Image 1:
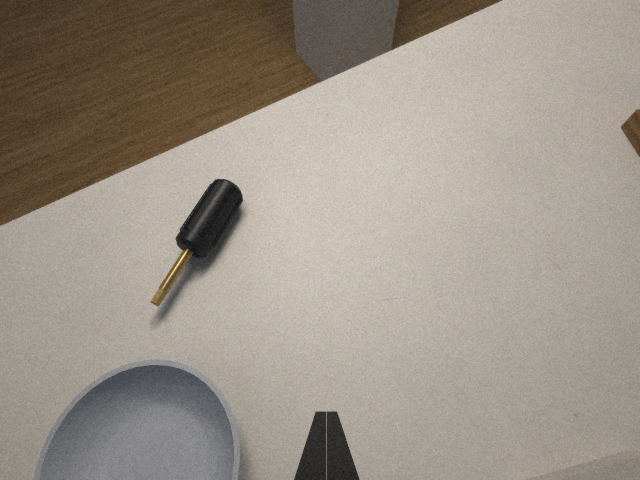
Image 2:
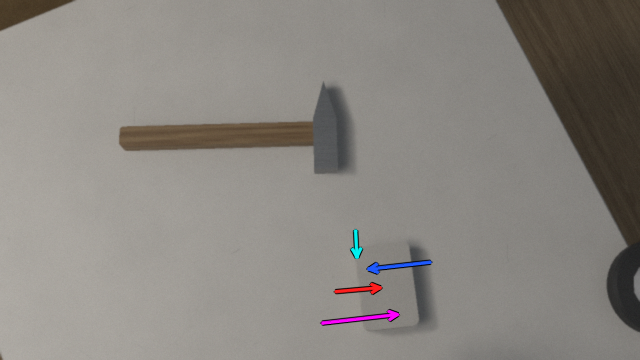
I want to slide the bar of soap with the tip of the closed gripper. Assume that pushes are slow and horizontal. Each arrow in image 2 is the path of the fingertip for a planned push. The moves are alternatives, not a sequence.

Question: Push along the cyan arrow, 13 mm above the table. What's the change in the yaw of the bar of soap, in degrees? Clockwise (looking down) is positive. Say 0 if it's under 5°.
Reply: -8

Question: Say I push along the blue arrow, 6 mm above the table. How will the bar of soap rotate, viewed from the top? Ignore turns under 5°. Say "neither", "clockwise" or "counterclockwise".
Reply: counterclockwise
